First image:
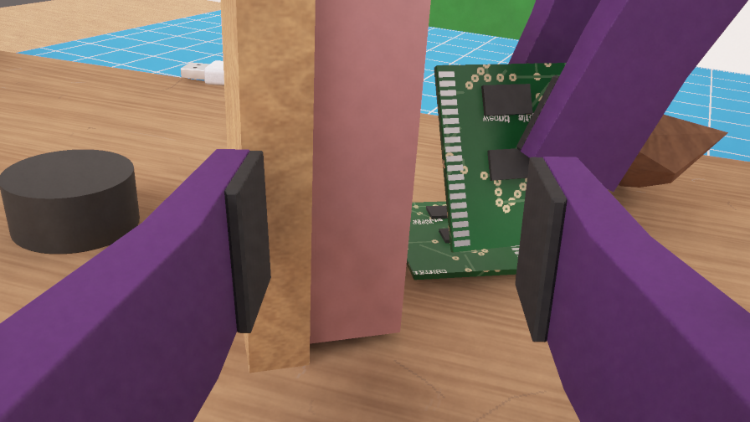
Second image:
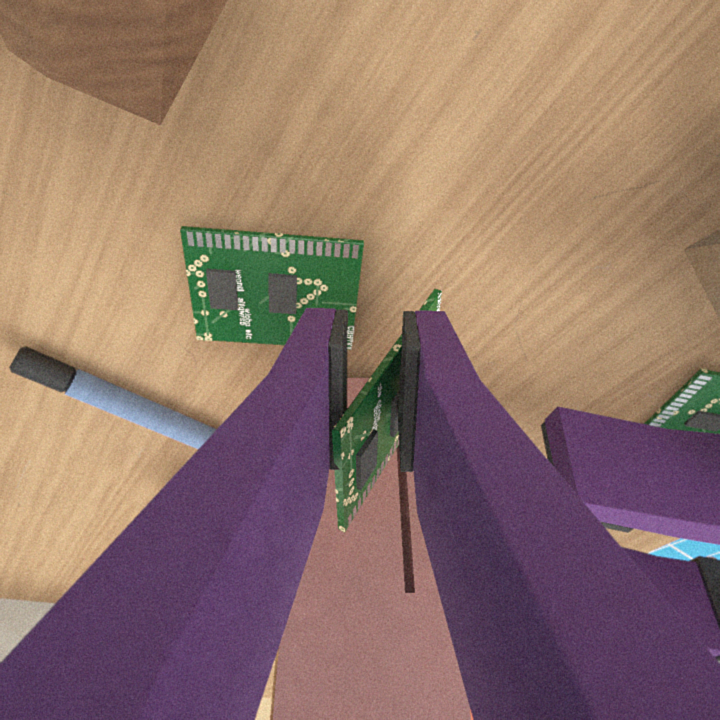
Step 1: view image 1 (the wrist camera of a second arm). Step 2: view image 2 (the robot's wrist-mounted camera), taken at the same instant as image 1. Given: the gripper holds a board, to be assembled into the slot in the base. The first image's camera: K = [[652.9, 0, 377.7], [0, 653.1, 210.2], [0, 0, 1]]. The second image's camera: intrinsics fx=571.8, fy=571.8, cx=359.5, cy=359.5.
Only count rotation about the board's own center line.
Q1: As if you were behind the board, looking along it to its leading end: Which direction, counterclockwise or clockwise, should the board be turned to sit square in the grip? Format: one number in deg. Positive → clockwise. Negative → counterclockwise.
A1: -27
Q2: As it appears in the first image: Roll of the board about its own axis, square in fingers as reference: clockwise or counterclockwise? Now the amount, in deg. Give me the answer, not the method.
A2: 27° counterclockwise
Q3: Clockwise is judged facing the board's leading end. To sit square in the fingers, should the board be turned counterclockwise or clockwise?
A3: Clockwise
